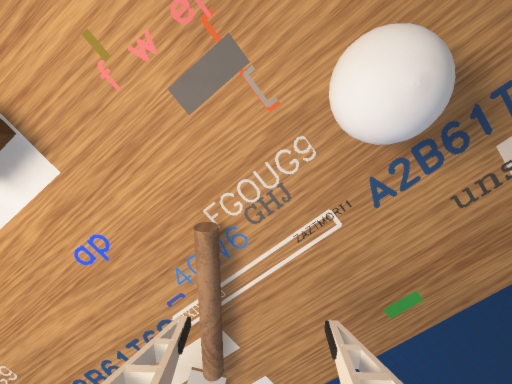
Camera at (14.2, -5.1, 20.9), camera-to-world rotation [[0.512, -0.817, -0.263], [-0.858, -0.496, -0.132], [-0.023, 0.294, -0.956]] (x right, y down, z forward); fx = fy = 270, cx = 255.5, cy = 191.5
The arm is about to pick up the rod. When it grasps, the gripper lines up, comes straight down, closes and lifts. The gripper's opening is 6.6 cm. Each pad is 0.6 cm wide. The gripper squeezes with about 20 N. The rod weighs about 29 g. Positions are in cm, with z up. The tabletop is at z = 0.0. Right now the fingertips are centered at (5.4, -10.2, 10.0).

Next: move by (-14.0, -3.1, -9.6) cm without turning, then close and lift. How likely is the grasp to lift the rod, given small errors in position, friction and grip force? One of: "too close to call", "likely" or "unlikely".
likely

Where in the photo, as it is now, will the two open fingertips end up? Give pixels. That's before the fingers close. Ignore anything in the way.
(180, 359) and (246, 361)

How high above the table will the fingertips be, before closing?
0.3 cm

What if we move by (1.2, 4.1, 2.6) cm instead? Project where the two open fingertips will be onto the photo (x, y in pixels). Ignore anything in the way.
(91, 304) and (268, 309)

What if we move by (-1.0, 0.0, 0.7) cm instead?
(178, 345) and (315, 350)

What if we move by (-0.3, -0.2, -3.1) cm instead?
(204, 287) and (313, 290)

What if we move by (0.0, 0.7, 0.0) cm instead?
(178, 314) and (312, 318)

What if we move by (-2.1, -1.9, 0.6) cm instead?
(203, 375) and (334, 380)

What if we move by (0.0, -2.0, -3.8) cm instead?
(233, 289) and (337, 292)
